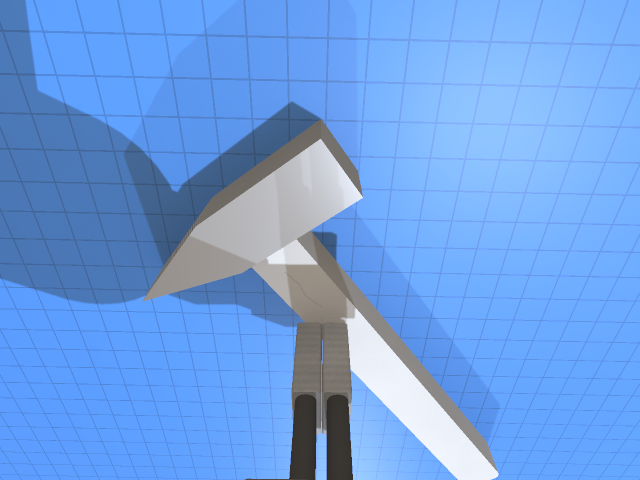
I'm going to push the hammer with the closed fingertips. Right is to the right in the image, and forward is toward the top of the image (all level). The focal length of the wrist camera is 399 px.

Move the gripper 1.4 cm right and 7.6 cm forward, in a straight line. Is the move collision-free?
No

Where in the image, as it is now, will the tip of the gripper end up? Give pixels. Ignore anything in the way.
[374, 143]

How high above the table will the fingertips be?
1.7 cm
